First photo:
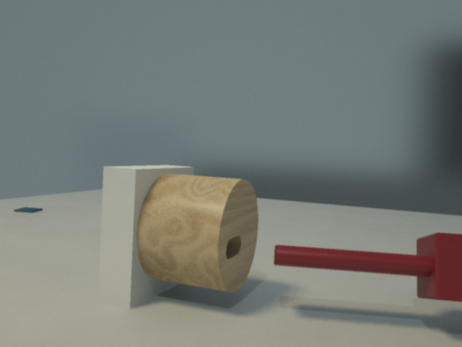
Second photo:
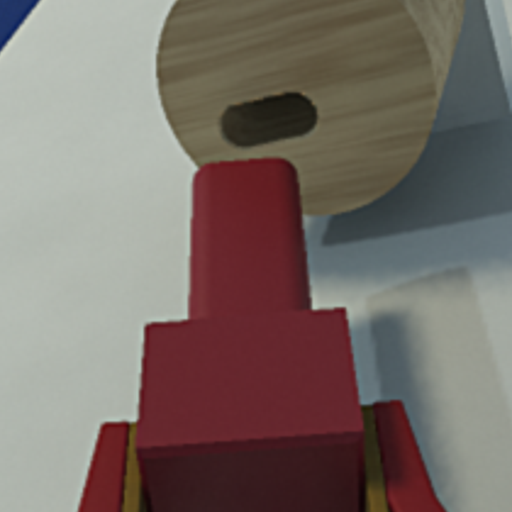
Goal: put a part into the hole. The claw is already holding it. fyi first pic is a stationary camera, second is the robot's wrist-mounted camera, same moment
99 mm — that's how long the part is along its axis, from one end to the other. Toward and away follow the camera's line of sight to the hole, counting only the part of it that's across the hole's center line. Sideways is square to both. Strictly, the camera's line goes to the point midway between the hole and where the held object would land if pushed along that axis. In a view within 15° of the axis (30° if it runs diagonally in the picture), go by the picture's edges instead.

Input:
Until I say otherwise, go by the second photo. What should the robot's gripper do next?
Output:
Tilt the part's rear end 12° to the left and 11° away from the viewer, pivoting on its tip. Turn it 15° anticlockwise, as seen from its rear end. Shift the part 1 mm to the left and 1 mm toward the viewer. Then guide it straight in.
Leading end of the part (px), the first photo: (274, 255)
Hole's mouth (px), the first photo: (234, 247)
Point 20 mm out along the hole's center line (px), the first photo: (274, 252)
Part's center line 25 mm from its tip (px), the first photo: (328, 259)
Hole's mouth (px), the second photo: (268, 121)
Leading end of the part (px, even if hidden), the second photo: (245, 180)
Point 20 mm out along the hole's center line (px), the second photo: (243, 174)
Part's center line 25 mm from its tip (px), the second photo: (247, 246)
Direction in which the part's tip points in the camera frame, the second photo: [-0.02, -0.66, 0.75]
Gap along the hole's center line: 20 mm
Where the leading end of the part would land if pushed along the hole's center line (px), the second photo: (269, 127)
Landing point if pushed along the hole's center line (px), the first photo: (234, 249)
